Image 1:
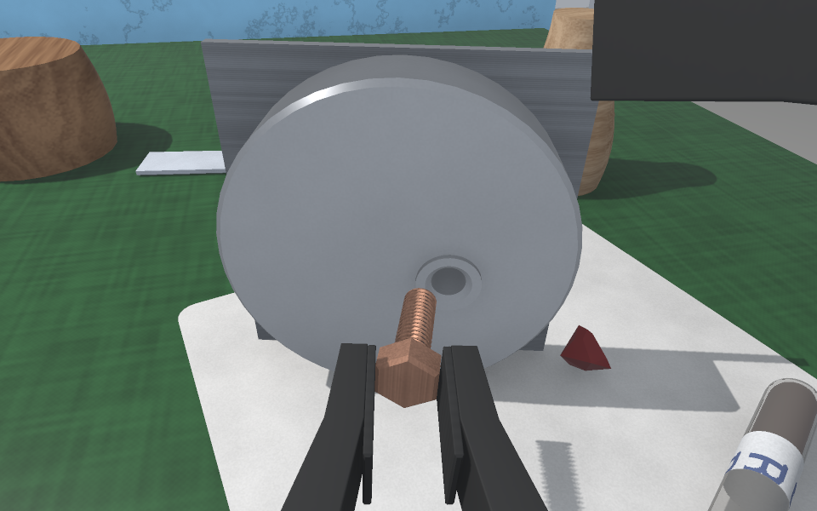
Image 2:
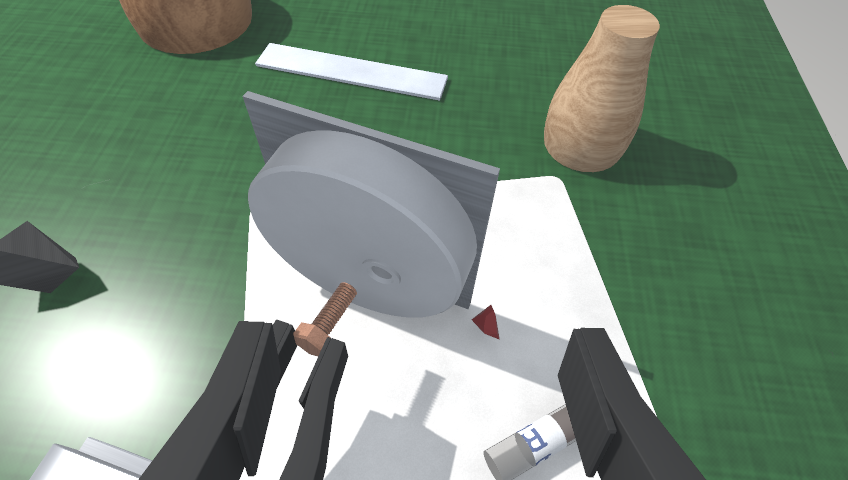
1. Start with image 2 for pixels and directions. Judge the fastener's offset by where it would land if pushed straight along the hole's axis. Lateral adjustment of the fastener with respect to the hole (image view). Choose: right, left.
Right
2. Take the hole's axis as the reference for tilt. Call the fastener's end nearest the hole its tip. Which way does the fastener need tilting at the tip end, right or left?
Left
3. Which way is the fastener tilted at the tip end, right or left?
Right
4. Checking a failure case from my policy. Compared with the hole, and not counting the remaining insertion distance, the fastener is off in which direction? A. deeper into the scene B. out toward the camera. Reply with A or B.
B
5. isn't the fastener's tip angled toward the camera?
no
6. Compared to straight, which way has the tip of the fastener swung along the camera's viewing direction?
Away from the camera
